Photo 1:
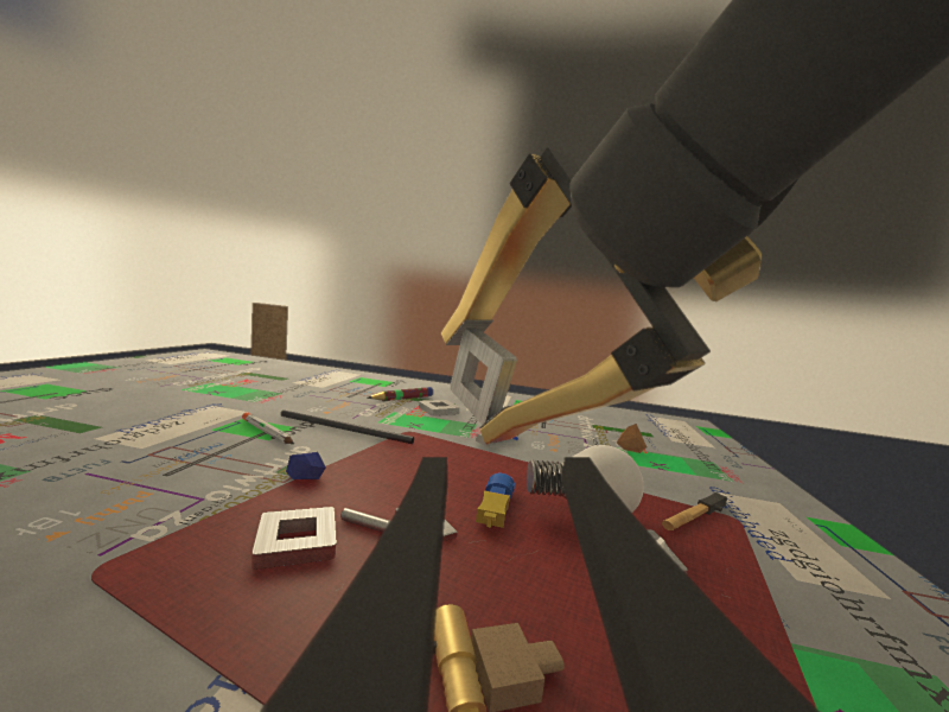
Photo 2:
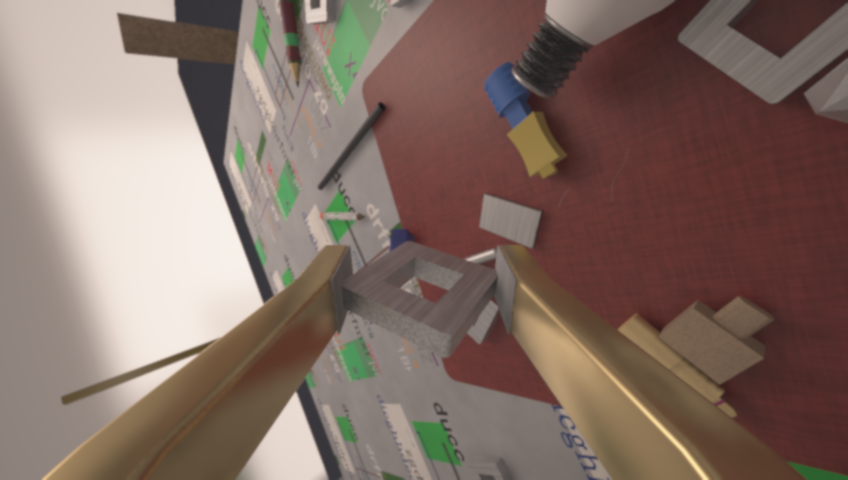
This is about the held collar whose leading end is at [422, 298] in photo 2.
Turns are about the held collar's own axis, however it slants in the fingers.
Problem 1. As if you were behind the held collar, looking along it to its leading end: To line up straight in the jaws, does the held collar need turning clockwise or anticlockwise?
anticlockwise

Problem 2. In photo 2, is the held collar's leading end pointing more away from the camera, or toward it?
away

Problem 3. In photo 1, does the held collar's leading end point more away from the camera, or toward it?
toward

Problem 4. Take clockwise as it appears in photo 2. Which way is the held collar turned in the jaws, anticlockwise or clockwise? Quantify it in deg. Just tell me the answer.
31 deg clockwise
